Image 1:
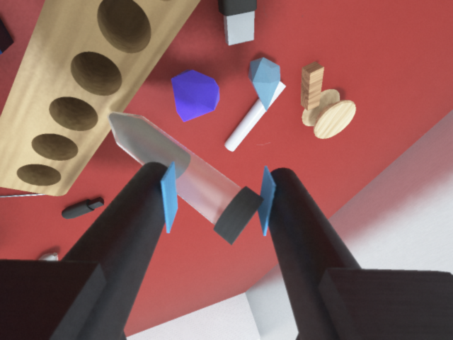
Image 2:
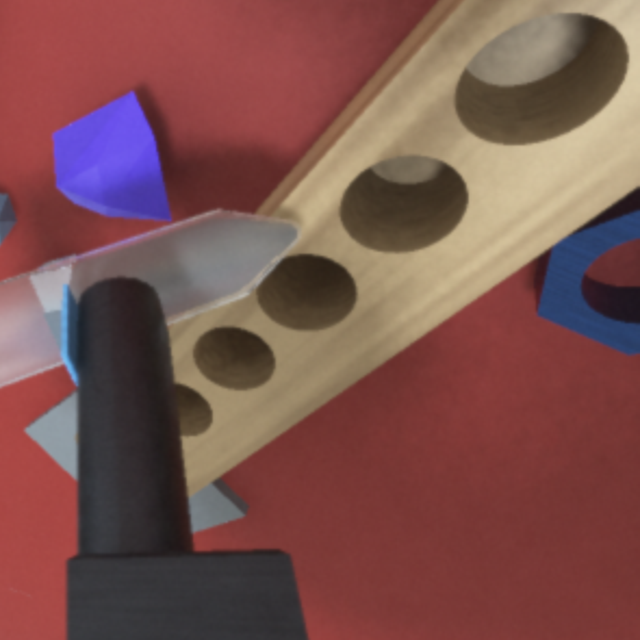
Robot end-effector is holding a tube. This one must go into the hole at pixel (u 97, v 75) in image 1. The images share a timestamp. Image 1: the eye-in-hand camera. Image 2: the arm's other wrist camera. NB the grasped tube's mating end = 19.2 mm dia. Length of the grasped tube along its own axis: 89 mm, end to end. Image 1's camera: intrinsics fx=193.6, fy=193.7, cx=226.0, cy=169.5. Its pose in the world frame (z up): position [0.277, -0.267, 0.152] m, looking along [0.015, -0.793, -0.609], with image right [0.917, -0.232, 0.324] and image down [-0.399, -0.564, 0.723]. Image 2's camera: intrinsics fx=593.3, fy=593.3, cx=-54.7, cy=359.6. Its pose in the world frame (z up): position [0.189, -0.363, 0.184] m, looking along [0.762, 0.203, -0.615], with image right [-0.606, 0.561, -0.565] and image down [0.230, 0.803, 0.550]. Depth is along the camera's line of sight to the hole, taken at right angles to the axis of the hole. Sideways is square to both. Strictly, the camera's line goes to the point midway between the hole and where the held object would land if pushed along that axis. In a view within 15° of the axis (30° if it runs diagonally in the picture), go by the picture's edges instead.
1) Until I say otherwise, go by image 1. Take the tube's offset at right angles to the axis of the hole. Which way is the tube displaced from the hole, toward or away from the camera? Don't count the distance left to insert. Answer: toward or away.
away
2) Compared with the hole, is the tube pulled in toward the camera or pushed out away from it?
Pushed out
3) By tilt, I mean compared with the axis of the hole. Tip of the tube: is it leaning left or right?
Left.
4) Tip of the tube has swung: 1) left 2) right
1
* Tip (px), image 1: (111,115)
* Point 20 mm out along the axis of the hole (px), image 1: (93,95)
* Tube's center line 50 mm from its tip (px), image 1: (179,168)
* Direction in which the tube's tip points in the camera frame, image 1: [-0.78, -0.56, 0.26]
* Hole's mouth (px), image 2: (304,293)
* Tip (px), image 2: (292,231)
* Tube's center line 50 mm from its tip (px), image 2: (87,303)
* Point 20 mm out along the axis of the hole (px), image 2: (286,339)
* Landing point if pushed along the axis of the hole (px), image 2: (297,220)
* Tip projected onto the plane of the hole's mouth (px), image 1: (112,109)
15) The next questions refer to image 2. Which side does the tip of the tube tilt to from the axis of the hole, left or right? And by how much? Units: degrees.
Right, 34°
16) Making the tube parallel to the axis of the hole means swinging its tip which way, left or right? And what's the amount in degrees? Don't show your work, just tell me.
Left, 34°
